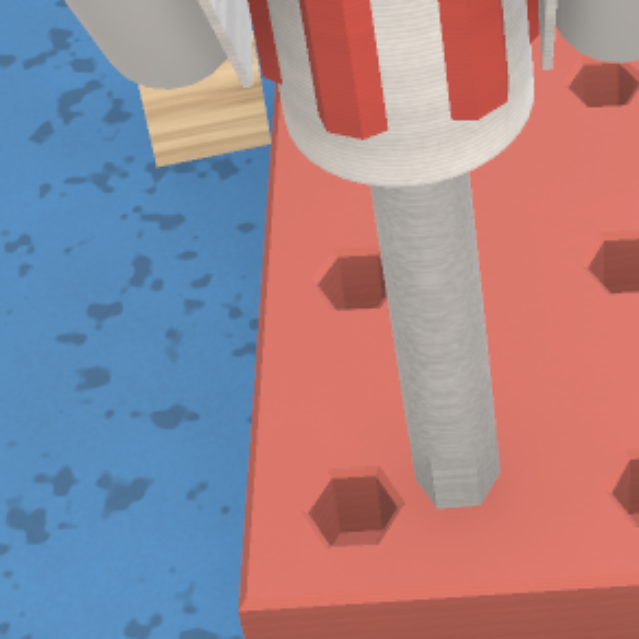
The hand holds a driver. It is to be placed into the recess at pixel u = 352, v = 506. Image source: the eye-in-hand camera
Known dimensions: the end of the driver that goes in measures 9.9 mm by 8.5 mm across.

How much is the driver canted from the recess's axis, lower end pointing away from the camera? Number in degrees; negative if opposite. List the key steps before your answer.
If it were straight, the driver would be seen about 35° from end-on
It's seen about 36° from end-on
Its back end leans 36 - 35 = 1° farther from the camera, so its lower end points closer to the camera
Final answer: -1

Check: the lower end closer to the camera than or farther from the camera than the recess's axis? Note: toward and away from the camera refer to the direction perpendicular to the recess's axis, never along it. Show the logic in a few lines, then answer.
Lower end at (458, 478), recess at (352, 506)
Gap along the axis ≈ 0.3 mm
Pushed straight in, it lands at (458, 480)
Its miss has a component of 10.4 px farther from the camera
Scale that way ≈ 7.44 px/mm
Offset = 10.4 / 7.44 = 1.4 mm
Final answer: Farther

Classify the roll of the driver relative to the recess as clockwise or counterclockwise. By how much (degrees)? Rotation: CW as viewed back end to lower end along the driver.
0°
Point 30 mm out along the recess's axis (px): (327, 338)
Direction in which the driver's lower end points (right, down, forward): [0.05, 0.78, 0.63]
